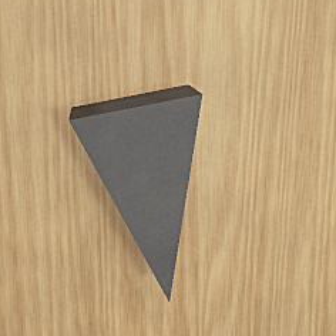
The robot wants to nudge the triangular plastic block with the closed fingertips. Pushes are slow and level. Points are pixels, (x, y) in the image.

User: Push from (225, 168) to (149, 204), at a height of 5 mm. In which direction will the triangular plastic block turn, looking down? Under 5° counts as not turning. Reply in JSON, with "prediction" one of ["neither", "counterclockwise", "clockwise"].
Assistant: {"prediction": "clockwise"}
